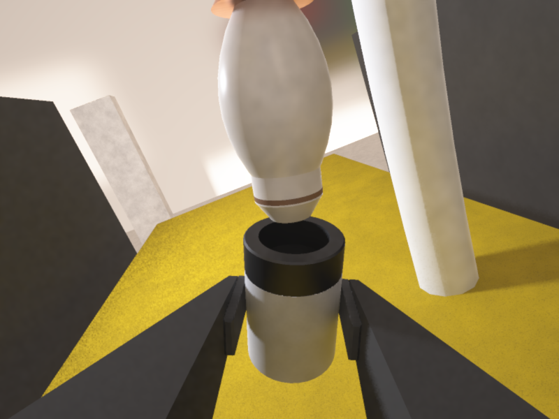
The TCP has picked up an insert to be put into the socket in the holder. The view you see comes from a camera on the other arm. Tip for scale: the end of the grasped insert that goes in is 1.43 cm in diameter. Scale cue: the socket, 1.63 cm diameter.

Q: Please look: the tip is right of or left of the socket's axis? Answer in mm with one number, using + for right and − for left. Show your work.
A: Tip at [291, 215], socket at [294, 235]
Gap along the axis ≈ 6.3 mm
Pushed straight in, it lands at [290, 241]
Its miss has a component of 3.2 px left
Scale that way ≈ 4.48 px/mm
Offset = 3.2 / 4.48 = 0.7 mm
So: -0.7
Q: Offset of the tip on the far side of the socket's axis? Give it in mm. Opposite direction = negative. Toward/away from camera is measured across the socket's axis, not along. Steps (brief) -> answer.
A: Tip at [291, 215], socket at [294, 235]
Gap along the axis ≈ 6.3 mm
Pushed straight in, it lands at [290, 241]
Its miss has a component of 6.0 px toward the camera
Scale that way ≈ 2.18 px/mm
Offset = 6.0 / 2.18 = 2.8 mm
So: -2.8
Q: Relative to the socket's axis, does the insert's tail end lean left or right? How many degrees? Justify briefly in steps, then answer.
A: Tip at [291, 215]
30 mm back along its center line: [271, 64]
If it were straight, that would be at [294, 61]
The difference has a component of 23.5 px left
At about 5.52 px/mm, that's 23.5 / 5.52 = 4.3 mm
Its tail end leans asin(4.3 / 30) = 8° that way, so its tip points right
So: Left, 8°
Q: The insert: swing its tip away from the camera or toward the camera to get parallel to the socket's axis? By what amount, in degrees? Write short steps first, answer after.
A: If it were straight, the insert would be seen about 65° from end-on
It's seen about 71° from end-on
Its tail end leans 71 - 65 = 6° away from the camera, so its tip points toward the camera
So: Away, 6°
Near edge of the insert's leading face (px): [290, 222]
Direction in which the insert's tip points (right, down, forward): [0.13, 0.94, 0.30]
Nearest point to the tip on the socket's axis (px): [294, 210]
